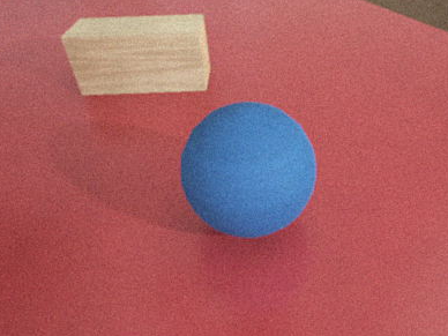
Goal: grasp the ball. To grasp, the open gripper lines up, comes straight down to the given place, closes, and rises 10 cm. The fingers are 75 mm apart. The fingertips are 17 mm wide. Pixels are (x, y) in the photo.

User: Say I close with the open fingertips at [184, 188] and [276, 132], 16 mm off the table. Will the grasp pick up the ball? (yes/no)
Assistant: no
